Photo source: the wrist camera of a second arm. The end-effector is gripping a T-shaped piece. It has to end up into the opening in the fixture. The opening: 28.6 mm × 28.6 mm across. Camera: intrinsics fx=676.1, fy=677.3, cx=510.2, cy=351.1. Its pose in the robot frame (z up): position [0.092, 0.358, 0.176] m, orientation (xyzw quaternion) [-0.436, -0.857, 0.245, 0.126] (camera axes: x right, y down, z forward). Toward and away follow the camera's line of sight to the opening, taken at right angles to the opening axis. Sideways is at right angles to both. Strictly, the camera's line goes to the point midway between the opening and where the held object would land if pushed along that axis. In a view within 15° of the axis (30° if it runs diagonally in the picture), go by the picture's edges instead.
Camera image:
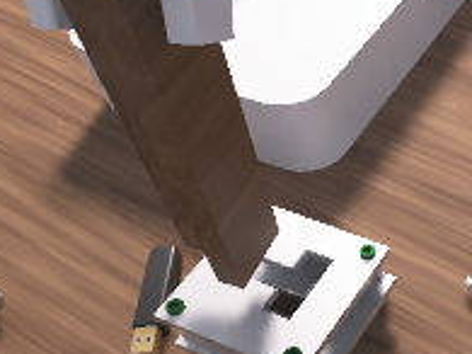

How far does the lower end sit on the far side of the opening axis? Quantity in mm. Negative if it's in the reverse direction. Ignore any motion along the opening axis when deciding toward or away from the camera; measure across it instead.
+8.5

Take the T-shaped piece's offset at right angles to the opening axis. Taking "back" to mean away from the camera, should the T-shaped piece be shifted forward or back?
forward

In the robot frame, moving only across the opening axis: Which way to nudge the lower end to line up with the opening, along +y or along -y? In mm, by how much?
+y, 12.3 mm

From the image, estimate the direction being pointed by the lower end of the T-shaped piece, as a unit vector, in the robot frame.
[0.02, -0.10, -0.99]

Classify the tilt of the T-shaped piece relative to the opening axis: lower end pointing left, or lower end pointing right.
Left

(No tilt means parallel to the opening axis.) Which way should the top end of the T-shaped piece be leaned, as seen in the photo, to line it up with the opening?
Left

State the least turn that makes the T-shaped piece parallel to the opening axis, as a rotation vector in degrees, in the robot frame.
[6, 1, 0]

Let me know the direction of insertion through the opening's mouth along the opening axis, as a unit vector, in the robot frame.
[0.00, 0.00, -1.00]

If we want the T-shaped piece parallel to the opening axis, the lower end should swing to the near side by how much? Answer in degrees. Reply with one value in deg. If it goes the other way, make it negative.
+4.8

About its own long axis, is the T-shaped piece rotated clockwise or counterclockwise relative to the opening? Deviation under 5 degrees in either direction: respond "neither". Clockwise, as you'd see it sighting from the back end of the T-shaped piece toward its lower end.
Counterclockwise

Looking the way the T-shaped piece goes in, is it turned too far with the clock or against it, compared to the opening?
Against it

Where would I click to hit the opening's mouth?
x=277, y=275

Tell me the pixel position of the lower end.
x=226, y=248

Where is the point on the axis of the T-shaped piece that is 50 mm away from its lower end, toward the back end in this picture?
x=178, y=136

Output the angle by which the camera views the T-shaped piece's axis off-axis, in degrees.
40.6 degrees

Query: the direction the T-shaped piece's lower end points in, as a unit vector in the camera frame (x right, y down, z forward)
[-0.09, 0.49, 0.87]

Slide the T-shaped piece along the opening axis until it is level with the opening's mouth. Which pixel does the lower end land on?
x=239, y=272

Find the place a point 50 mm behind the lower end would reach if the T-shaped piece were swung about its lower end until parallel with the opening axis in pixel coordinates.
x=163, y=130
